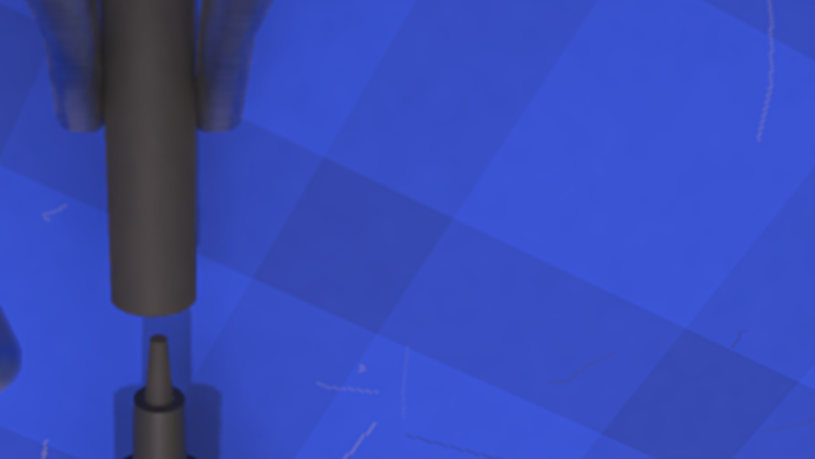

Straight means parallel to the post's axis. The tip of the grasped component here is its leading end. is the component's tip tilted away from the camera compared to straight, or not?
no
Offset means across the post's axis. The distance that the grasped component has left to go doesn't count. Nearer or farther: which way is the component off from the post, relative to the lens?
Farther
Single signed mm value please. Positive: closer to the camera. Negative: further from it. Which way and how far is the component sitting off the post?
-5.3
